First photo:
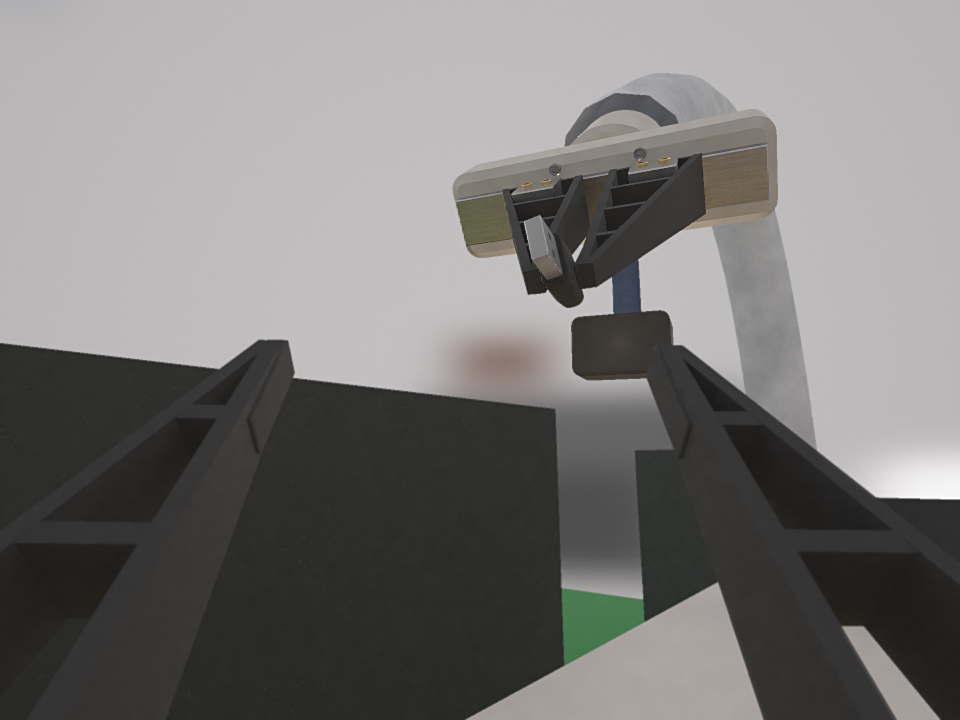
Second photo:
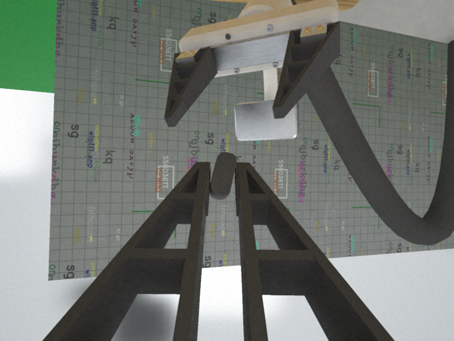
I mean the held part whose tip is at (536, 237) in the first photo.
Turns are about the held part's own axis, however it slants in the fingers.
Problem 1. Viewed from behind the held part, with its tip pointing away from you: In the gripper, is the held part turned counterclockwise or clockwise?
clockwise

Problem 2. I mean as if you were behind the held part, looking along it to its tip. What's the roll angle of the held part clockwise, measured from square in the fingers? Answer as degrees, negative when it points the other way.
12

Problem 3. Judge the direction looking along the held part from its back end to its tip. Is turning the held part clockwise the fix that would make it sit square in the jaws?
no

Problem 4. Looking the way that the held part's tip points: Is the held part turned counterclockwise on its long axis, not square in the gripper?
no
